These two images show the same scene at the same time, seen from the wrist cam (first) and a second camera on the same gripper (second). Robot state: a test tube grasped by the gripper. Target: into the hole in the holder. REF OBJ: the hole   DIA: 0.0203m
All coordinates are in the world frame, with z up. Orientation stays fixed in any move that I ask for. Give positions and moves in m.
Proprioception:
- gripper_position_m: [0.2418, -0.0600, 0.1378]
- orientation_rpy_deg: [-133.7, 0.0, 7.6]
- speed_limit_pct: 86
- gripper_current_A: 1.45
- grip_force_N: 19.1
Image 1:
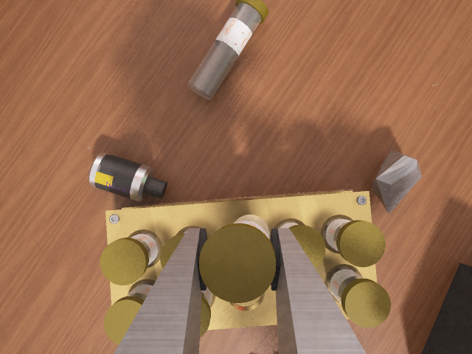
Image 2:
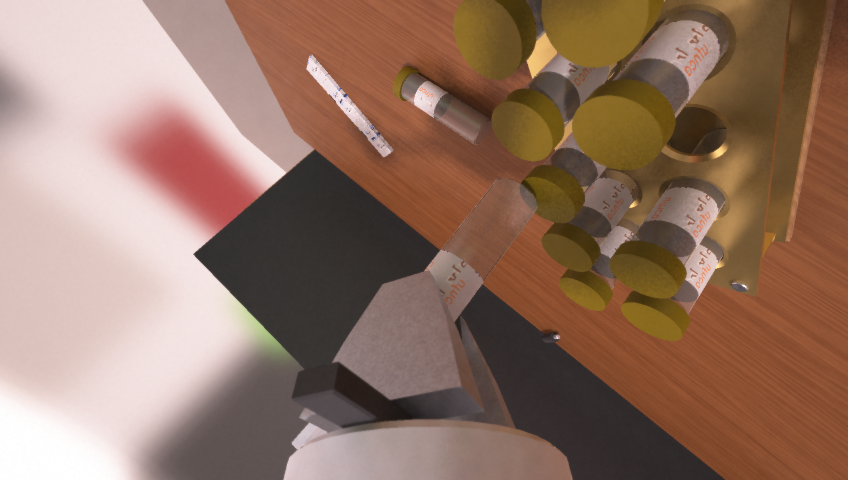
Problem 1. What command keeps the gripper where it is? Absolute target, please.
[0.2418, -0.0600, 0.1378]
